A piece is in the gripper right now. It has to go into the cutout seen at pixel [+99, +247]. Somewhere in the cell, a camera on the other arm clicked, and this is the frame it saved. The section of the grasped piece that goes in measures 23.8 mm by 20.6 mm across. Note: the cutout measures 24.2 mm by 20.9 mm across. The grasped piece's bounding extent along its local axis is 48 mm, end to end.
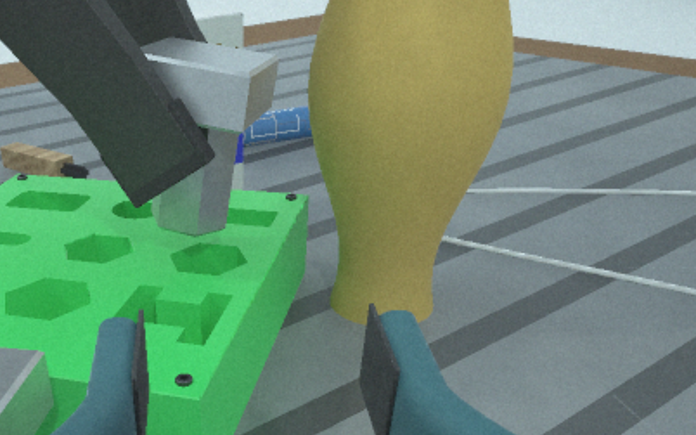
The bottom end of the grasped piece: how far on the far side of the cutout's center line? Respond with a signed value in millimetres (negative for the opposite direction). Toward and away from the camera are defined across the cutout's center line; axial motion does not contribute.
-10.1
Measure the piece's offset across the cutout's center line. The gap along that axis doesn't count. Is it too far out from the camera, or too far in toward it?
Too far in toward the camera, 10.1 mm.
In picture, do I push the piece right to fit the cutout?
No
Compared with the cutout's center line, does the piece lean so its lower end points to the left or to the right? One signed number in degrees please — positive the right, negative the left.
-8.4
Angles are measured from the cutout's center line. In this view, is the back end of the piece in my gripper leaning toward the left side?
No
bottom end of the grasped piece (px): (187, 222)
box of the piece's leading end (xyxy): [155, 210, 220, 236]
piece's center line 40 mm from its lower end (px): (202, 84)
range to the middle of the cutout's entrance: 23.9 cm
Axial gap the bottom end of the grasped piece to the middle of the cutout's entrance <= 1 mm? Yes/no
no
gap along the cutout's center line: 10.3 mm
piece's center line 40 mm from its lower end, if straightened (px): (181, 83)
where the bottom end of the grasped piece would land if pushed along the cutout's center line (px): (189, 254)
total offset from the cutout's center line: 29.9 mm
